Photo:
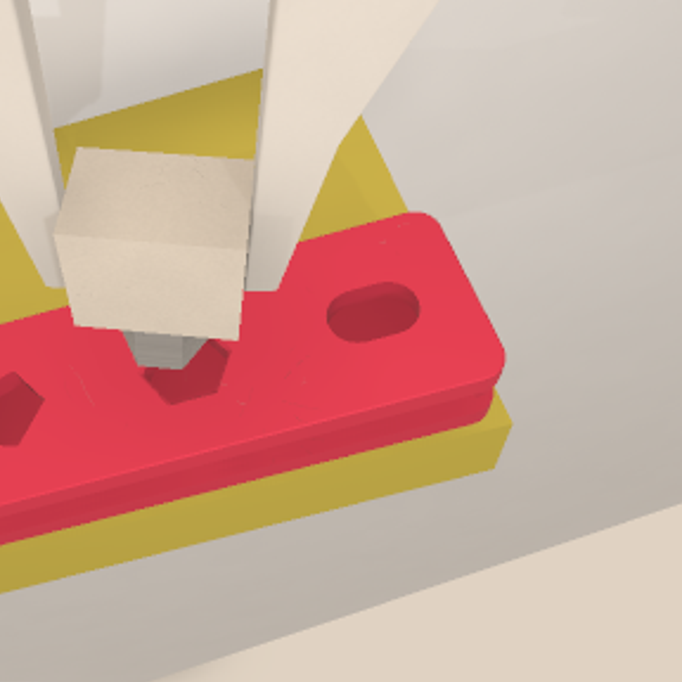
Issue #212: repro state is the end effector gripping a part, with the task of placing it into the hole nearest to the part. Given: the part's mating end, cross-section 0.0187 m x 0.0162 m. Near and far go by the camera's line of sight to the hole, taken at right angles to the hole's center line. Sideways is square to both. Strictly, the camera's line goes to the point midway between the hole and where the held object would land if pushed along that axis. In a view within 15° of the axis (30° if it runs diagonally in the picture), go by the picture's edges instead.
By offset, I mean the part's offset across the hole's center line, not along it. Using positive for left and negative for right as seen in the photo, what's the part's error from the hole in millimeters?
+1.8 mm
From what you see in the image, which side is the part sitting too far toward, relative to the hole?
The left
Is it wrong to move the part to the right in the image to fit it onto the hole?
No
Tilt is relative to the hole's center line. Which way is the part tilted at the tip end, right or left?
Left
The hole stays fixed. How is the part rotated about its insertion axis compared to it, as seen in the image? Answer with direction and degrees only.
clockwise 17 degrees
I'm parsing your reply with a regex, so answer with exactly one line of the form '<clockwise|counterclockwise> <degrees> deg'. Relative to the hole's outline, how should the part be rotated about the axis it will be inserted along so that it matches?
counterclockwise 17 deg
